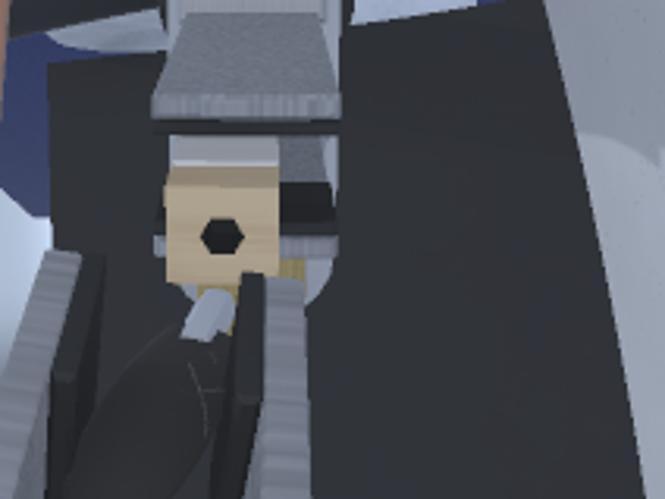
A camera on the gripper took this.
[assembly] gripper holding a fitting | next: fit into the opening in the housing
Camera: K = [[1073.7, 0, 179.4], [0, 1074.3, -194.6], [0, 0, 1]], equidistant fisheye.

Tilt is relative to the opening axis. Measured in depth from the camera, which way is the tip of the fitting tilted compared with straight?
Toward the camera

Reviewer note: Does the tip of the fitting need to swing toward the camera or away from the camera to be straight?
The tip needs to swing 4.8° away from the camera.

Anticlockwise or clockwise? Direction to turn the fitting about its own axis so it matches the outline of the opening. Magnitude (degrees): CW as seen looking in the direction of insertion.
6.7° anticlockwise

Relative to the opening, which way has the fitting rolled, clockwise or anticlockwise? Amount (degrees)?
6.7° clockwise

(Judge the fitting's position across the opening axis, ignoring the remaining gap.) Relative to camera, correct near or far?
Near

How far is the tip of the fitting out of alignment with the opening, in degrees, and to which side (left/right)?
11.2 degrees, right

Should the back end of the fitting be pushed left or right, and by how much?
Right, 11.2°

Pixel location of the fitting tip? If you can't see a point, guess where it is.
(217, 304)

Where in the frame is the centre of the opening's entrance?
(222, 236)

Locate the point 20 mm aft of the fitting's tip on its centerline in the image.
(155, 419)

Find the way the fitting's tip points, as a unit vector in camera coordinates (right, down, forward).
[0.28, -0.05, 0.96]

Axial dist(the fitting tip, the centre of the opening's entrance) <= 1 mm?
no

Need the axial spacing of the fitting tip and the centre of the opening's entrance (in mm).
9

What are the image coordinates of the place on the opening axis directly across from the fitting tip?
(218, 273)

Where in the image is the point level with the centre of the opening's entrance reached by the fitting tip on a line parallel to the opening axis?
(222, 265)
